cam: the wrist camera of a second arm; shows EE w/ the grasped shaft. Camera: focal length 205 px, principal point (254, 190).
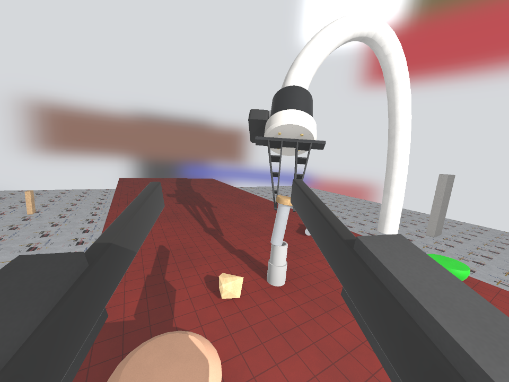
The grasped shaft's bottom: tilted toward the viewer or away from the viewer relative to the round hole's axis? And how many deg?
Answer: 2 degrees toward
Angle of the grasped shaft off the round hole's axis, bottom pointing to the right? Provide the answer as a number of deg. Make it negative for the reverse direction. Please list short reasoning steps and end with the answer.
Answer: Bottom at (276, 243)
50 mm back along its center line: (283, 209)
If it were straight, that would be at (279, 208)
The difference has a component of 4.1 px to the right
At about 0.74 px/mm, that's 4.1 / 0.74 = 5.5 mm
Its upper end leans asin(5.5 / 50) = 6° that way, so its bottom points to the left
Answer: -6
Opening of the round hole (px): (279, 243)
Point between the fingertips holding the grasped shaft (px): (284, 210)
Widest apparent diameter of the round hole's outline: 12 px
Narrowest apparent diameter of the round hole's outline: 5 px
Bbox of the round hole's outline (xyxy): [273, 240, 285, 245]
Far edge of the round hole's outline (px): (279, 240)
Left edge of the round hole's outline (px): (273, 242)
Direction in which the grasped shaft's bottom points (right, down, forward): [-0.19, 0.97, 0.15]
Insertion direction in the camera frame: [-0.07, 0.98, 0.17]
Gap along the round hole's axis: 1.1 mm
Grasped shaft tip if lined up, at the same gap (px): (279, 242)
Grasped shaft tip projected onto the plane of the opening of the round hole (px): (276, 244)
